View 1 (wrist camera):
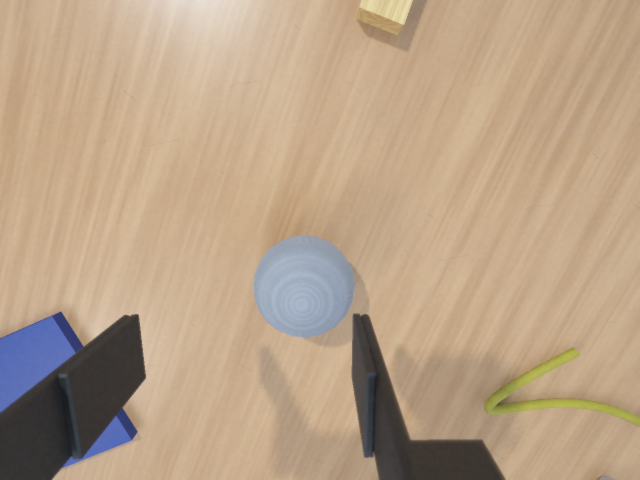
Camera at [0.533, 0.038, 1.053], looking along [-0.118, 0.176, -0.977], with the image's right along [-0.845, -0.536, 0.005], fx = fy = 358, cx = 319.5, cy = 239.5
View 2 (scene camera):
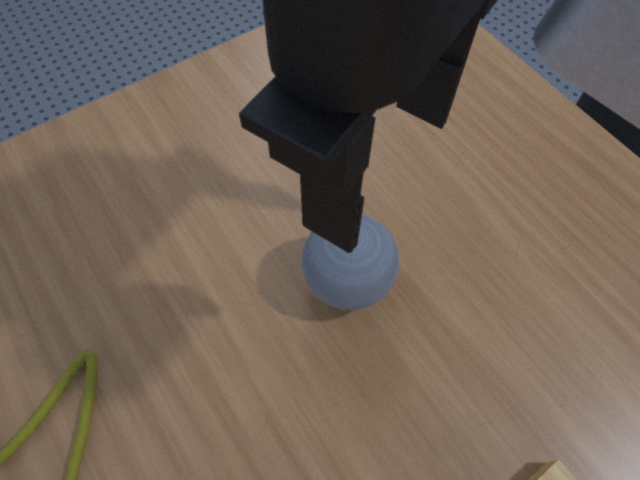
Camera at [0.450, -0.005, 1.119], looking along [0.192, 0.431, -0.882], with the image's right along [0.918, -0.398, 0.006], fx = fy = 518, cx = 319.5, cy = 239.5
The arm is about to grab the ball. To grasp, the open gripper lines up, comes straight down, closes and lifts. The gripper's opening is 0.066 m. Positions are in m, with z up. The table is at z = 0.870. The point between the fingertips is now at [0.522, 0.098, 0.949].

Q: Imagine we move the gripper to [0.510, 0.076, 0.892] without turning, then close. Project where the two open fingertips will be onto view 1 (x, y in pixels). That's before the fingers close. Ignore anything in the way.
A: [245, 261] and [387, 260]

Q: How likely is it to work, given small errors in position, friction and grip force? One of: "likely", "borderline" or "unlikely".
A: likely
